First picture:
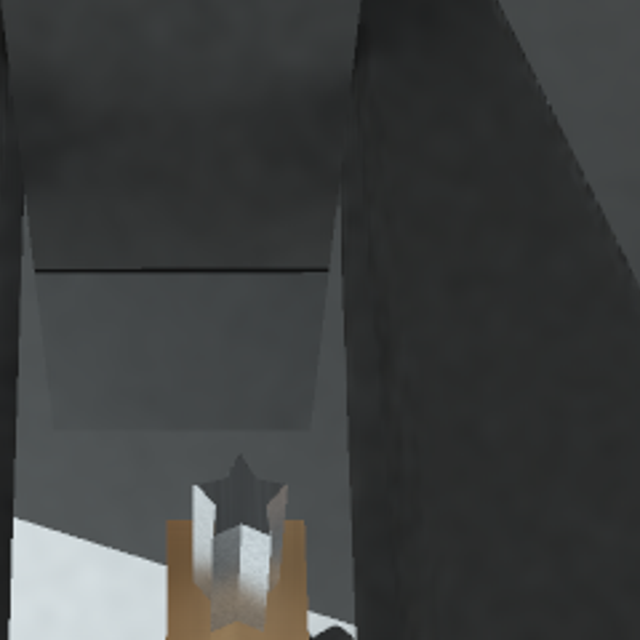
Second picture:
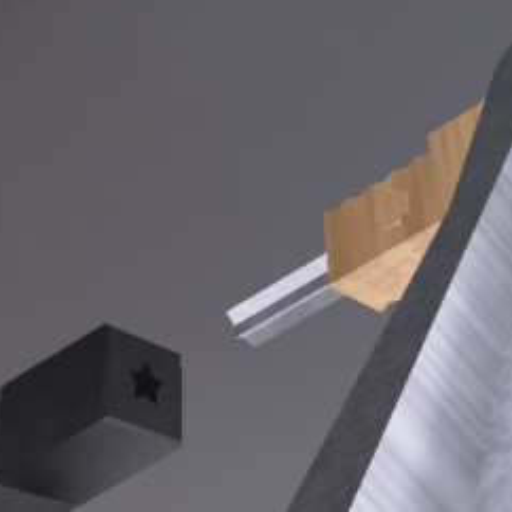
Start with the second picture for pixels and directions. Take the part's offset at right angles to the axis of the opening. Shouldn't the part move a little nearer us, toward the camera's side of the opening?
No

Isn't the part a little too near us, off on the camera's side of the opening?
Yes

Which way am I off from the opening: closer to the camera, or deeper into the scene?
Closer to the camera.
